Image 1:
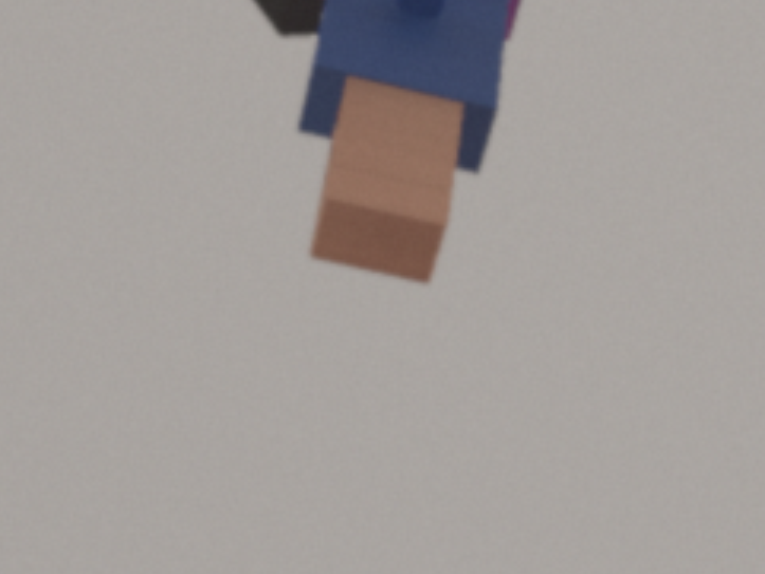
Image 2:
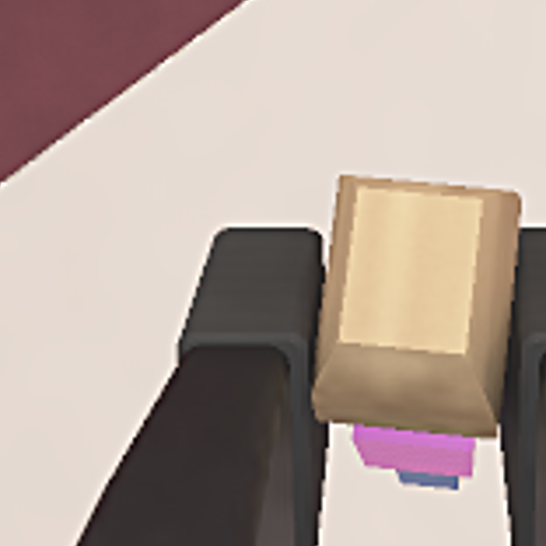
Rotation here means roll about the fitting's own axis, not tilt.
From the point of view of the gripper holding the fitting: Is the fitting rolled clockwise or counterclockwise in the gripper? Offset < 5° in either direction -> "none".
Clockwise
